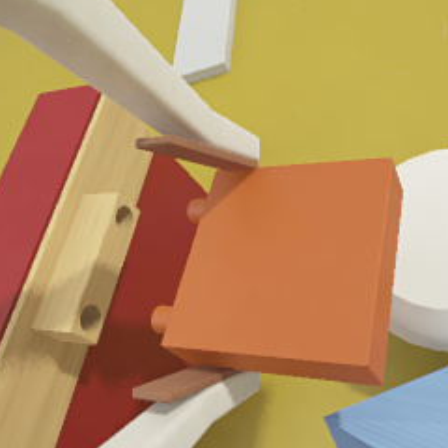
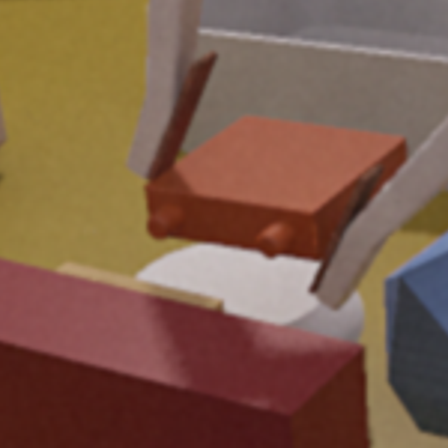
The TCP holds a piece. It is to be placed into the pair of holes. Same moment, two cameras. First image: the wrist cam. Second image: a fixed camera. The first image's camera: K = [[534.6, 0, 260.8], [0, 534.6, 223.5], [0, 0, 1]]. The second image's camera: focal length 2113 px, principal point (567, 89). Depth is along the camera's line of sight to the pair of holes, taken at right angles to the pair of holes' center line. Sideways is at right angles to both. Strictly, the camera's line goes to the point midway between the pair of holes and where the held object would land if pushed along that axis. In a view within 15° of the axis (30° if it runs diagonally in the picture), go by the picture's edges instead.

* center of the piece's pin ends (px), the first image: (176, 262)
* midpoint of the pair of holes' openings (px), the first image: (108, 266)
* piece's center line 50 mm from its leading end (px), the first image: (363, 265)
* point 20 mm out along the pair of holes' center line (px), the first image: (164, 267)
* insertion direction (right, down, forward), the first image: [-0.90, 0.02, 0.44]
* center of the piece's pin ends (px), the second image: (210, 238)
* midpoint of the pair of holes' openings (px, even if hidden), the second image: (147, 301)
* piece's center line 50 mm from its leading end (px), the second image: (316, 157)
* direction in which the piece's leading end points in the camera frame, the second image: [-0.41, 0.36, -0.84]
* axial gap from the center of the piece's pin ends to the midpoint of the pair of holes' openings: 27 mm
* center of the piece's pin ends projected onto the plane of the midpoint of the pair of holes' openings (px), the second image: (146, 287)
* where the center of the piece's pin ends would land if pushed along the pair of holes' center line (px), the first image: (99, 261)

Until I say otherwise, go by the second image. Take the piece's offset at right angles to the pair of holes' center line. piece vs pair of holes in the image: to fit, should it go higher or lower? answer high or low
low

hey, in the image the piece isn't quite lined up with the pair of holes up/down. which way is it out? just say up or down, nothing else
up

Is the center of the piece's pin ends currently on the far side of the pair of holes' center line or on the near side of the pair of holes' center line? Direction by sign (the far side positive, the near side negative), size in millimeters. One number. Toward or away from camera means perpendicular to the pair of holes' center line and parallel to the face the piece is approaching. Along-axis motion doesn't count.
-3

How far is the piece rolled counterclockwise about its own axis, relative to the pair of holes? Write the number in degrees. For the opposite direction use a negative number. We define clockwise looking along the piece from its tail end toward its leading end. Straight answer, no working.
-3

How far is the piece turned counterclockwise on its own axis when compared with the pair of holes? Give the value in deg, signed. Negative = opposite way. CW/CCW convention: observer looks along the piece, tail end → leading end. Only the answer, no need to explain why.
-3

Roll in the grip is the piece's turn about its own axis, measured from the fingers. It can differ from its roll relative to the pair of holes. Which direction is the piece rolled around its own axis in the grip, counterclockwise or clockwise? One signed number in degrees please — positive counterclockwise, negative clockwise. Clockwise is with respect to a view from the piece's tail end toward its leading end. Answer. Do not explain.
-29

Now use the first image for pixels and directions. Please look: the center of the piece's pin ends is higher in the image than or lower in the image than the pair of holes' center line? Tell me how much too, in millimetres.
higher, 1 mm

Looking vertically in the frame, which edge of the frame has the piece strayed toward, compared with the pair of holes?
The top edge
